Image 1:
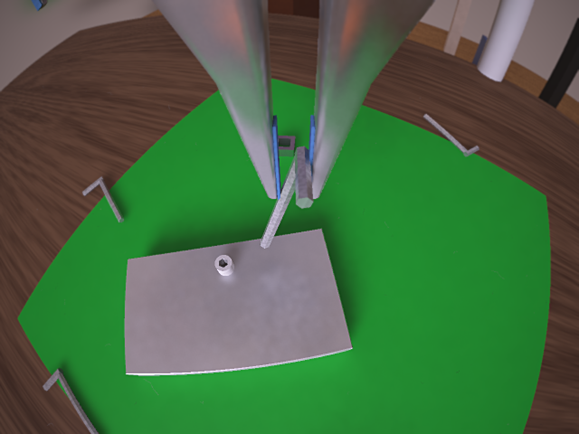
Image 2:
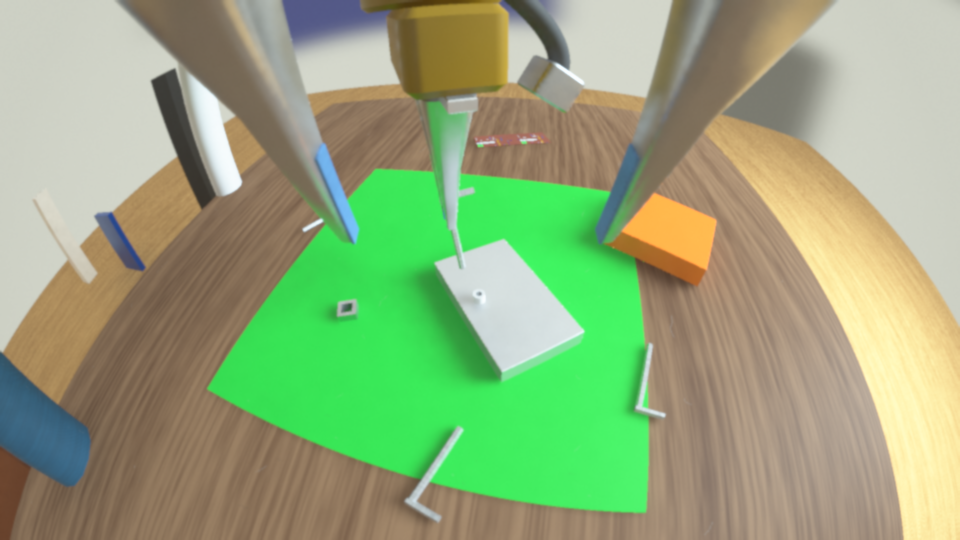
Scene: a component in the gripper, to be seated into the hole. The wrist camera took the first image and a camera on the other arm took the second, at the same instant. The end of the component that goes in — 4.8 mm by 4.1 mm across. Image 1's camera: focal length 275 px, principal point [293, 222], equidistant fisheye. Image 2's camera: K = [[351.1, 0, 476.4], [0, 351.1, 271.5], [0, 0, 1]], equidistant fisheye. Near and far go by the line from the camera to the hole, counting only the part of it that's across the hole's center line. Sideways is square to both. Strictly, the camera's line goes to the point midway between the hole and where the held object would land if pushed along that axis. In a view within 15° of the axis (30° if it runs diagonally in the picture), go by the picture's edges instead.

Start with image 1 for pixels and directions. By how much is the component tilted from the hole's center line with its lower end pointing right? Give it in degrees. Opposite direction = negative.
-17.7
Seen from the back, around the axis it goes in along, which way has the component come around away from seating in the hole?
Clockwise
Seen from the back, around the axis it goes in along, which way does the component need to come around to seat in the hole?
Counterclockwise
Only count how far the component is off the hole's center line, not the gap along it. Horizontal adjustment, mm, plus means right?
-22 mm
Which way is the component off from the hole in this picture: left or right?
right
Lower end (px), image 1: [264, 244]
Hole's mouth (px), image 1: [223, 262]
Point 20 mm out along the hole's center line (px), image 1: [212, 244]
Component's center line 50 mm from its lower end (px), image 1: [297, 166]
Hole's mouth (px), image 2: [478, 293]
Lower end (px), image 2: [462, 268]
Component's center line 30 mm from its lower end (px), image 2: [454, 230]
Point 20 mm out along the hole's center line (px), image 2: [478, 273]
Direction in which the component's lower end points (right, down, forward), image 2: [0.18, 0.86, 0.47]
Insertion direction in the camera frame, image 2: [0.02, 0.72, 0.70]
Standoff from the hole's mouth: 8 mm
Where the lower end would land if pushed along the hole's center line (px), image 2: [463, 275]
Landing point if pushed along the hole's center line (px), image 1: [266, 251]
